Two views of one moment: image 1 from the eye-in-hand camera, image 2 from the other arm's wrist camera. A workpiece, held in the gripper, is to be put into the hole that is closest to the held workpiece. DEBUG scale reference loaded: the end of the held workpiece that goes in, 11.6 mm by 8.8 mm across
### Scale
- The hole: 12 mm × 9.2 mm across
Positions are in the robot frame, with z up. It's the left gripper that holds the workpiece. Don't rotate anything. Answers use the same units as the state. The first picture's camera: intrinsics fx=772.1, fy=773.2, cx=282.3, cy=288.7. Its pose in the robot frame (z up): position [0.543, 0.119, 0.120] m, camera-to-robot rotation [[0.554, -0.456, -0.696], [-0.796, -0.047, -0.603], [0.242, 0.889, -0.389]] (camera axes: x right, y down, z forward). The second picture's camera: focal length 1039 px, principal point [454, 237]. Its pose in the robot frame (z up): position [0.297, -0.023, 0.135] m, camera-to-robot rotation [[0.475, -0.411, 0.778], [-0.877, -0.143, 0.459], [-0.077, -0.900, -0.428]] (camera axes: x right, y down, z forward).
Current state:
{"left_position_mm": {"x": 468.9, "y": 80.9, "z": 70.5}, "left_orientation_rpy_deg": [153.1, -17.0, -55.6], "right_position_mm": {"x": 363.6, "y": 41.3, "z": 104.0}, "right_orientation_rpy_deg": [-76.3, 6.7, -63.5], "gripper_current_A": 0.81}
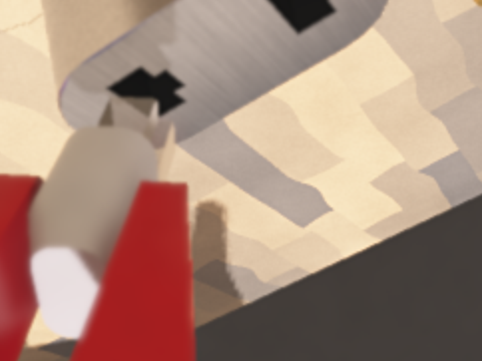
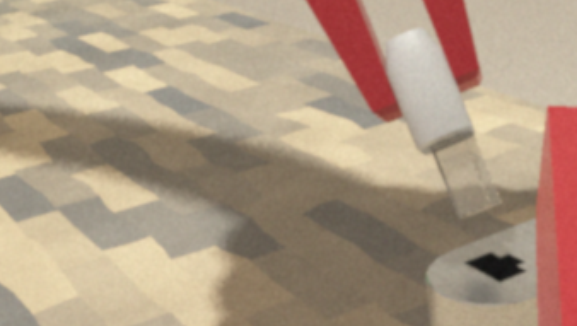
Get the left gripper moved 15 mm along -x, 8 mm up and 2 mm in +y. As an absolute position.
{"x": 453.9, "y": 82.9, "z": 78.5}
